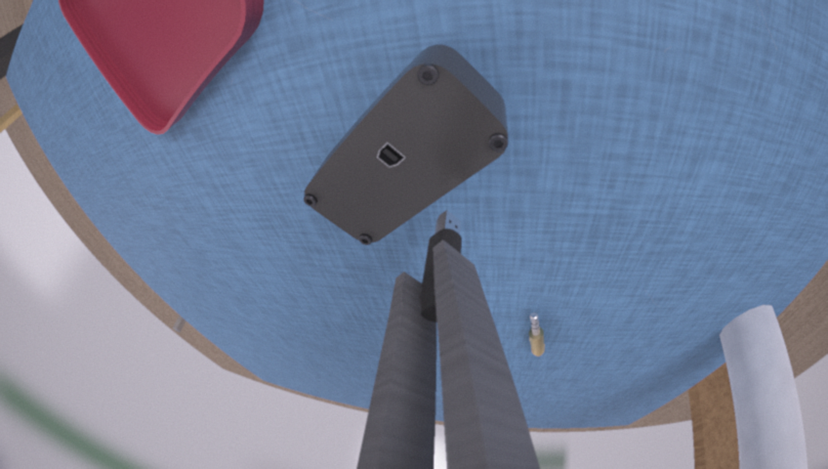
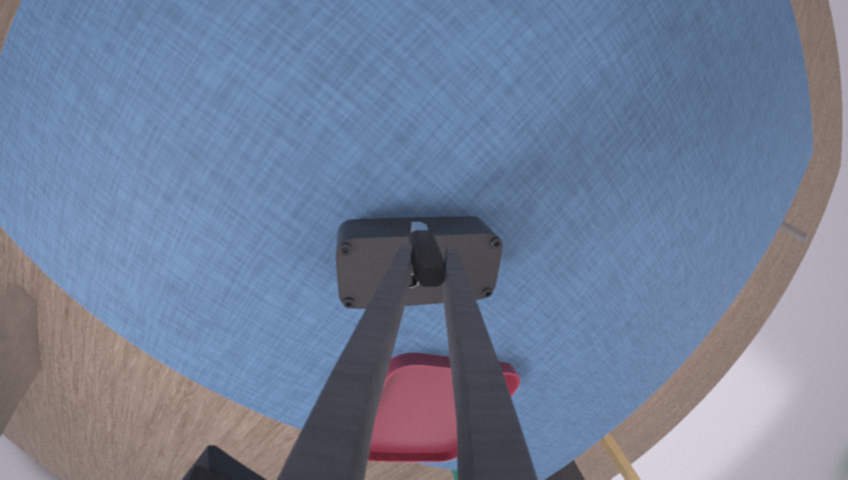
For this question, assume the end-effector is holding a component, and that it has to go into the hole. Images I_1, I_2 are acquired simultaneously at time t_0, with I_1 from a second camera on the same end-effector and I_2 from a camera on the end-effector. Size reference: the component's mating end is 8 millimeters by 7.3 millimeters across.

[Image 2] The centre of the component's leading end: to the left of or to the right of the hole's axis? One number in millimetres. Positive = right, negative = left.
13.9

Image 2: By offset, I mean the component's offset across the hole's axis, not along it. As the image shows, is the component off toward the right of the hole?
Yes

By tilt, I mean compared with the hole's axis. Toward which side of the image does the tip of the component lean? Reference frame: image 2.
Right

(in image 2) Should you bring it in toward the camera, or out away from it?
Out away from it

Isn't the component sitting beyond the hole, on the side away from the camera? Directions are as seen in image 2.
No
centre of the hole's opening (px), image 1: (389, 156)
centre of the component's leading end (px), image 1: (447, 219)
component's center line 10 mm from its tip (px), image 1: (445, 236)
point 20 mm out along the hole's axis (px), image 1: (375, 188)
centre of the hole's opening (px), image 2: (410, 280)
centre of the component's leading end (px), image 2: (418, 229)
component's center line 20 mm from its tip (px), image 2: (423, 247)
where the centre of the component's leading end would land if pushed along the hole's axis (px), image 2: (416, 224)
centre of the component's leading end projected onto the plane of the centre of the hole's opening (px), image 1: (449, 208)
